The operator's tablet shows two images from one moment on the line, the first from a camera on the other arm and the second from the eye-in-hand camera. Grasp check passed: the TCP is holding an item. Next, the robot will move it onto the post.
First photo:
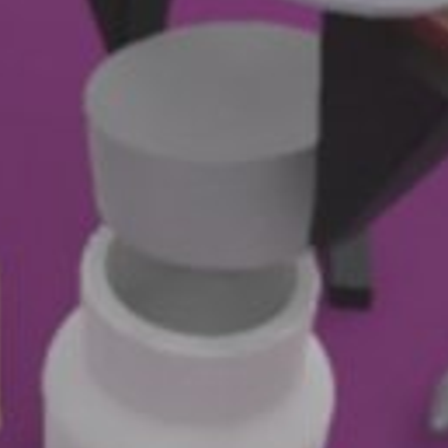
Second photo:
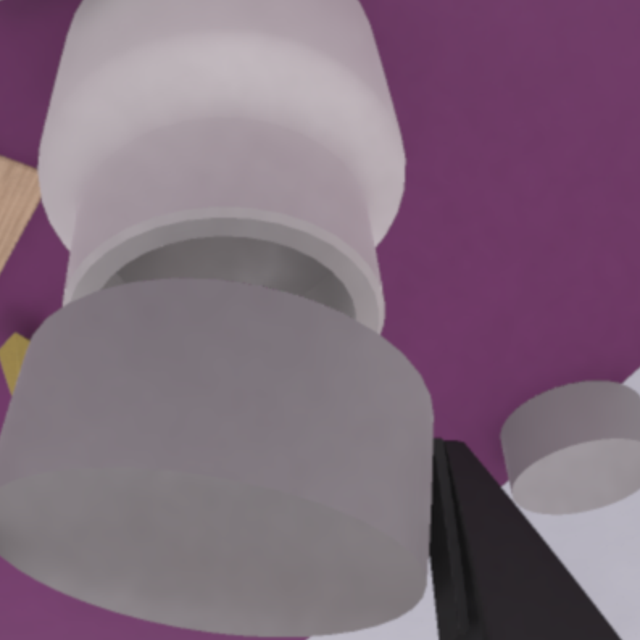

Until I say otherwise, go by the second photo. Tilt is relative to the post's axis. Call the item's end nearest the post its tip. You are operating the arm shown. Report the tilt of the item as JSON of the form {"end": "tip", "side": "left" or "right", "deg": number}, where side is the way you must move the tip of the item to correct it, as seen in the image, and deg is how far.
{"end": "tip", "side": "left", "deg": 9}
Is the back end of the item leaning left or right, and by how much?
Left, 9°
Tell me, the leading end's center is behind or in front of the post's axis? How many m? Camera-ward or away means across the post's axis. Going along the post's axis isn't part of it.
0.006 m in front
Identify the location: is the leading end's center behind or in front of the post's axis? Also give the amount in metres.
0.006 m in front
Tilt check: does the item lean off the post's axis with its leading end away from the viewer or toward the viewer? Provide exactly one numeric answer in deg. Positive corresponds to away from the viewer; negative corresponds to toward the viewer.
-3
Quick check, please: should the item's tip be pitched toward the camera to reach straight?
No
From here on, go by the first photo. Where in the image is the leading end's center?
(233, 187)
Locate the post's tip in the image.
(201, 267)
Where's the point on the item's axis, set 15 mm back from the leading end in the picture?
(230, 118)
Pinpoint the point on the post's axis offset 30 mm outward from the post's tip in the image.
(214, 143)
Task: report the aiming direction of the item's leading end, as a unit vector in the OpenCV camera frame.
[0.06, 0.76, 0.65]
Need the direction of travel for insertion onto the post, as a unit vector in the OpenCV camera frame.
[-0.07, 0.69, 0.72]
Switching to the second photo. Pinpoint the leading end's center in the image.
(225, 409)
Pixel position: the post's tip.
(223, 331)
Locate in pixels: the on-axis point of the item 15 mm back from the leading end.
(207, 517)
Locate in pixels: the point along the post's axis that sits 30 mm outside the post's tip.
(225, 518)
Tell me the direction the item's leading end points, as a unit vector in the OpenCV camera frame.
[0.15, -0.87, 0.47]
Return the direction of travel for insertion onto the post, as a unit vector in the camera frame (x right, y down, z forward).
[0.00, -0.85, 0.52]
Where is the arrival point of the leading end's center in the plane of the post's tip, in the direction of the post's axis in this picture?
(224, 304)
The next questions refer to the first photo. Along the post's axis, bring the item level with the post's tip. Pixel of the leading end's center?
(224, 256)
